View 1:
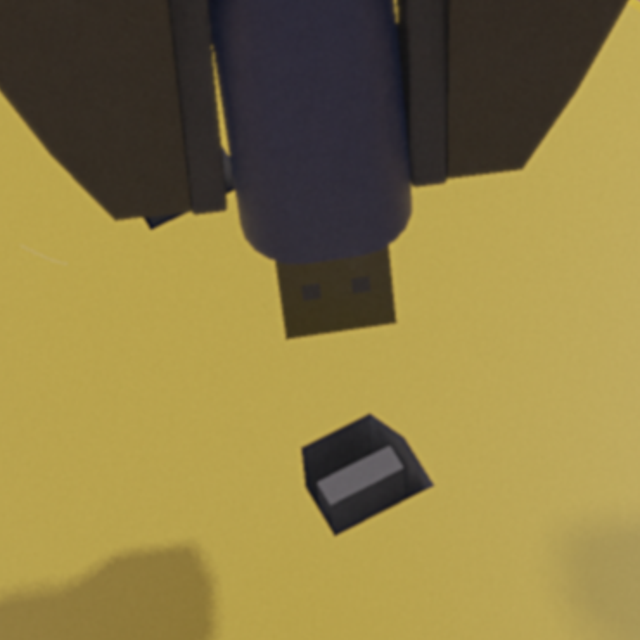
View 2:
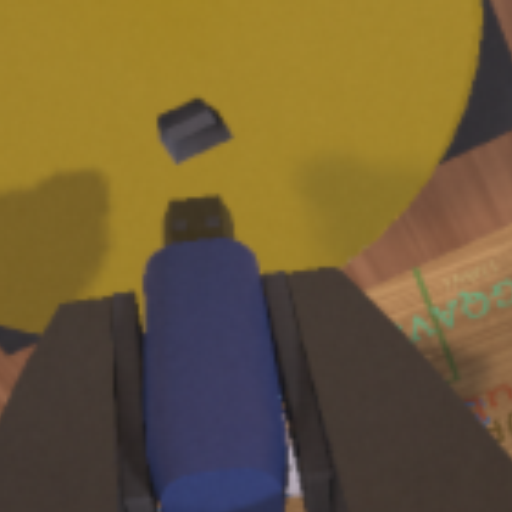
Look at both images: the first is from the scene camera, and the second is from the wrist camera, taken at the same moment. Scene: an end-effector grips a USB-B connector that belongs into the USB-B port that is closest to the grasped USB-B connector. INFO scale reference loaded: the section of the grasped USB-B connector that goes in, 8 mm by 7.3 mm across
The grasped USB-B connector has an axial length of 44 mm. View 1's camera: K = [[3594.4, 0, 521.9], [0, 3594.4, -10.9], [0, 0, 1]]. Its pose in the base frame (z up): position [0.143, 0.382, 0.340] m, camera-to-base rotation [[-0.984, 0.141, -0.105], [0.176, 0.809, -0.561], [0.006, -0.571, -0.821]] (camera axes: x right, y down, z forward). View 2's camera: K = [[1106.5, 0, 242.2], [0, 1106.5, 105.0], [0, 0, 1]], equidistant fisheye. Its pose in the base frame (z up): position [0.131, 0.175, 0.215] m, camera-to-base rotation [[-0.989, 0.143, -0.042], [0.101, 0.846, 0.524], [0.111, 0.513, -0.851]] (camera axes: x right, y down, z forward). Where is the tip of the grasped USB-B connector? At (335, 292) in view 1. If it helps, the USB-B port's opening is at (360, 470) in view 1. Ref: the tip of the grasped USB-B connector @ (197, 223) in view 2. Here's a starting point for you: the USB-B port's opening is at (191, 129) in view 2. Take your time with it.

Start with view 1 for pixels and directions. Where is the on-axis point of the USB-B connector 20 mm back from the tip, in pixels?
(315, 124)
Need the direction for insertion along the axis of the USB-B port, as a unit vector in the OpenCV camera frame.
[-0.01, 0.57, 0.82]
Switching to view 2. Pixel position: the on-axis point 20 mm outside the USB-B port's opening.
(203, 219)
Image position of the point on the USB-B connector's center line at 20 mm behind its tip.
(207, 332)
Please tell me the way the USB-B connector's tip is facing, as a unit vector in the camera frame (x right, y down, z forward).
[-0.08, -0.45, 0.89]
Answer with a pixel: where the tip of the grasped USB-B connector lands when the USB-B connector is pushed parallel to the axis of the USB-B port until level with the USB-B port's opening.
(183, 115)
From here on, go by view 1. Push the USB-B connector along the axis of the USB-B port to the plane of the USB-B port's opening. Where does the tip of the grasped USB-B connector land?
(346, 444)
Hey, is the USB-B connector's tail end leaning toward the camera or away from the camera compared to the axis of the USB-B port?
away
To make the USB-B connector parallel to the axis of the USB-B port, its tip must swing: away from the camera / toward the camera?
away
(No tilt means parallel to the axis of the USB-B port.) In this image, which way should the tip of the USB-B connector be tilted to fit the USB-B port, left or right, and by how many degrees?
Left, 2 degrees
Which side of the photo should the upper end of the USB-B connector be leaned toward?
The right.
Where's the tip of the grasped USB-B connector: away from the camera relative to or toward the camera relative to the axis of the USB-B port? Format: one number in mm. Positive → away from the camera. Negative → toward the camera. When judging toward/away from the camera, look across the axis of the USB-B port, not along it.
2.3
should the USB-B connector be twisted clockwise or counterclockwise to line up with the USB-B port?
counterclockwise
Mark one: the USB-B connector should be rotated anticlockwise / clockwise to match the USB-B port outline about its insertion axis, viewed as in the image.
anticlockwise
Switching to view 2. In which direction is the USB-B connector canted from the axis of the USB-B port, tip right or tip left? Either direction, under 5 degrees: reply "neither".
neither
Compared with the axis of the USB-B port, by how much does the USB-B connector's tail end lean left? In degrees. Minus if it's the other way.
1
